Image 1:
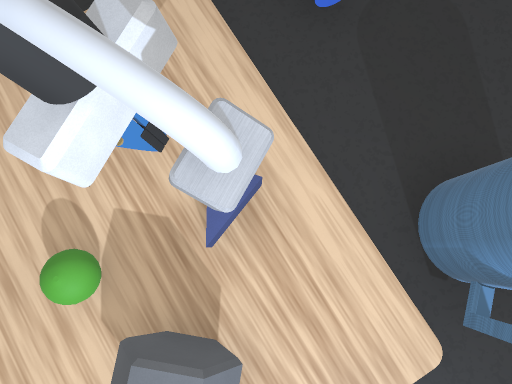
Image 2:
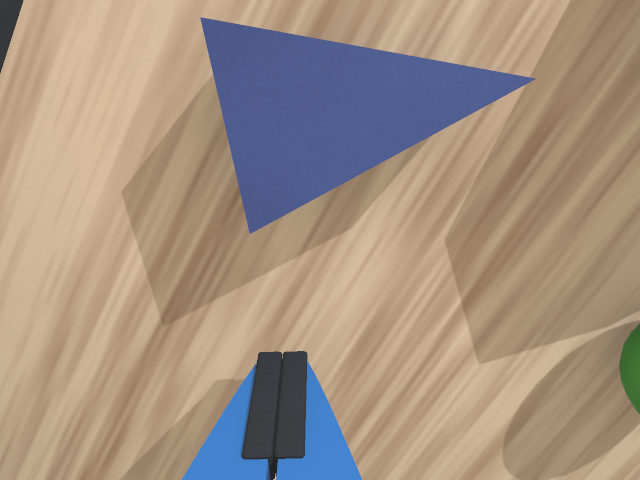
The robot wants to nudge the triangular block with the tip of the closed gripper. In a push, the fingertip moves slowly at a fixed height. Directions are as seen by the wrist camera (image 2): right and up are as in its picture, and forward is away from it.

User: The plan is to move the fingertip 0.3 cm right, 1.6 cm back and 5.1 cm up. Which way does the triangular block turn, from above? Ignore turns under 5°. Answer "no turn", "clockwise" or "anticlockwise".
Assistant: clockwise

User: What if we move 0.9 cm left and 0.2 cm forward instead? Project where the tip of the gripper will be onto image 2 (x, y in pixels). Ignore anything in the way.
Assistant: (249, 361)
